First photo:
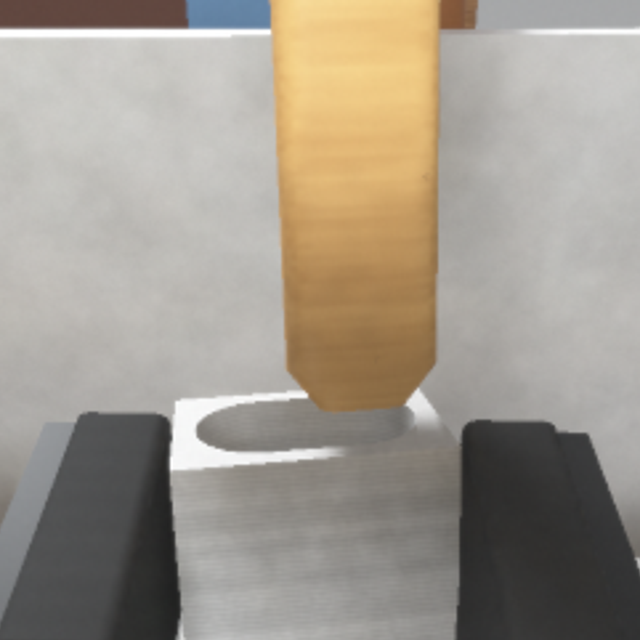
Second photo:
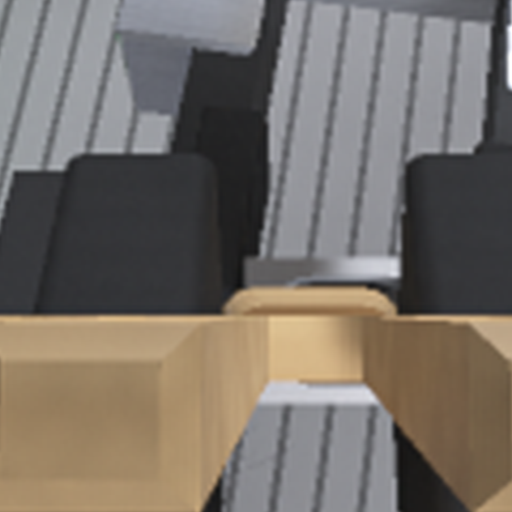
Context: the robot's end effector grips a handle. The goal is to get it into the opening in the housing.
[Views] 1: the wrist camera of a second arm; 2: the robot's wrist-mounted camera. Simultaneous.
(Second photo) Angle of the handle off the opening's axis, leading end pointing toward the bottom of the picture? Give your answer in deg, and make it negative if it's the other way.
0.0
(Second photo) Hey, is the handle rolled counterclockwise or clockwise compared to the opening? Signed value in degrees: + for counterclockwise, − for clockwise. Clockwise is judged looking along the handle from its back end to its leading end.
0.0
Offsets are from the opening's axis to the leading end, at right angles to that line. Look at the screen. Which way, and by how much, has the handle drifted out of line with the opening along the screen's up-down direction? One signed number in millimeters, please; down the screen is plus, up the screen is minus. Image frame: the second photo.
-1.1 mm
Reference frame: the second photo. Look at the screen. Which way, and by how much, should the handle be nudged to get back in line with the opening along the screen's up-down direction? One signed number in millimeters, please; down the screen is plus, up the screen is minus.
+1.1 mm
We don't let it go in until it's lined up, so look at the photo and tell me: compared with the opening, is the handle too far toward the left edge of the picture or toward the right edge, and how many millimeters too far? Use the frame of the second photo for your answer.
Toward the left edge, 5.4 mm
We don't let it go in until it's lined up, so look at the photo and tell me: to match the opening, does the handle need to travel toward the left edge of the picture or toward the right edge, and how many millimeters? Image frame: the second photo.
Toward the right edge, 5.4 mm
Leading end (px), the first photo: [362, 403]
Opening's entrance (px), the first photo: [306, 421]
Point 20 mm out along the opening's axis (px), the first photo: [299, 218]
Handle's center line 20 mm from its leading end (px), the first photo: [358, 196]
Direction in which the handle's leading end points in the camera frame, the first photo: [0.03, 0.96, 0.27]
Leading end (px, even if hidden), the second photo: [307, 321]
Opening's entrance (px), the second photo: [351, 330]
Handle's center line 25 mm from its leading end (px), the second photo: [308, 322]
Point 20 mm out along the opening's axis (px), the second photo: [357, 333]
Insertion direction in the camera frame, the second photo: [0.00, 0.20, 0.98]
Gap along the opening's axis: 1.9 mm
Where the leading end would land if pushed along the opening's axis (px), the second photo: [307, 321]
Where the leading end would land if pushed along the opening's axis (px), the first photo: [362, 421]
